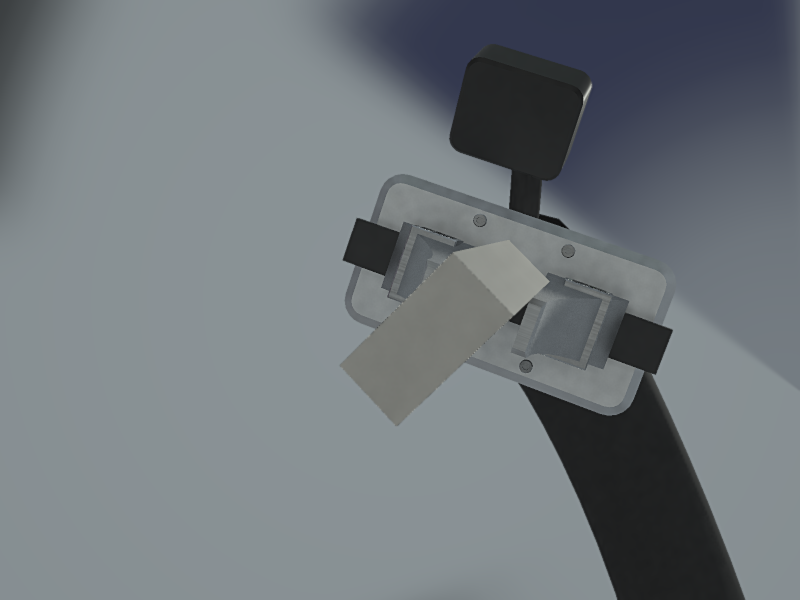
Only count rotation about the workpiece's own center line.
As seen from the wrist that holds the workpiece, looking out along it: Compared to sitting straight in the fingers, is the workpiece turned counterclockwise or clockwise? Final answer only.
Counterclockwise
